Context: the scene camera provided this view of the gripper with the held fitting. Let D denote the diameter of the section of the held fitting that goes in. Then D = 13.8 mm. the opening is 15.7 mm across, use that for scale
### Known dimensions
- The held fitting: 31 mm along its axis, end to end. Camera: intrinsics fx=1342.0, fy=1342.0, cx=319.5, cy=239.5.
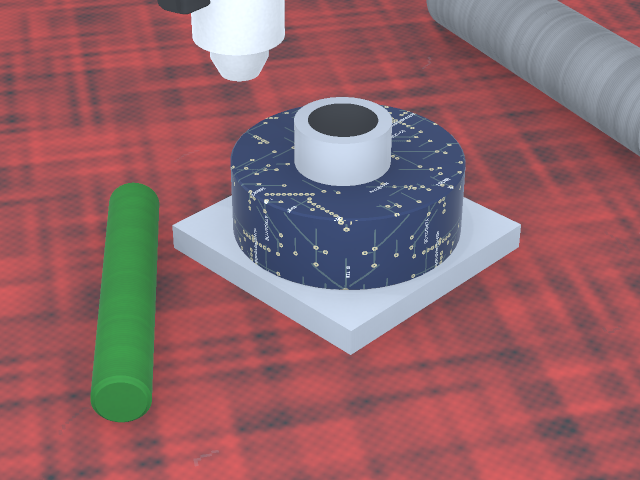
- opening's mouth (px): (343, 119)
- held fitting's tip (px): (240, 72)
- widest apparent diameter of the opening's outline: 70 px
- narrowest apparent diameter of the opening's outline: 34 px
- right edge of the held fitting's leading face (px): (259, 72)
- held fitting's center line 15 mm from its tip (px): (237, 13)
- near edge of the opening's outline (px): (344, 137)
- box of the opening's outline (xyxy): [308, 103, 378, 136]
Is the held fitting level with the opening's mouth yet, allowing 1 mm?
yes
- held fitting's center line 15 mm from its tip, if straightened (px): (238, 13)
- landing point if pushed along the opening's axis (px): (240, 73)
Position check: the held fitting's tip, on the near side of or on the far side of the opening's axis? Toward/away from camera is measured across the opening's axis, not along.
far side
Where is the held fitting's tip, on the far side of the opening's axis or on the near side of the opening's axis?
far side
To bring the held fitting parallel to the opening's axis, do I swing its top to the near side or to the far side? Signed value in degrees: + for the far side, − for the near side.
0
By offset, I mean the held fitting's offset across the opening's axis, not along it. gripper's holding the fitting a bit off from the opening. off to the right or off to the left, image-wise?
to the left
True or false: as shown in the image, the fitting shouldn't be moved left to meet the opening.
True
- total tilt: 0 degrees
